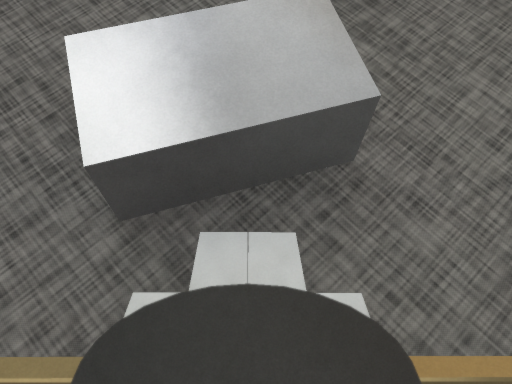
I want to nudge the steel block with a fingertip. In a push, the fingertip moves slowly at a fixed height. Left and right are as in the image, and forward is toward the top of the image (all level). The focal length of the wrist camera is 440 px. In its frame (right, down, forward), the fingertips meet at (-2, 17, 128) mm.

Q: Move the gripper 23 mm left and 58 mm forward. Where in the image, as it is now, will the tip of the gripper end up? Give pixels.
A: (184, 91)

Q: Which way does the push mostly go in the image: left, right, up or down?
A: up

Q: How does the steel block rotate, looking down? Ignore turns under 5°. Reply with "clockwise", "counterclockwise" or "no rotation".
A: clockwise

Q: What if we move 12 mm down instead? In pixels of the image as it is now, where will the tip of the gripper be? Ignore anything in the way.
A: (247, 263)
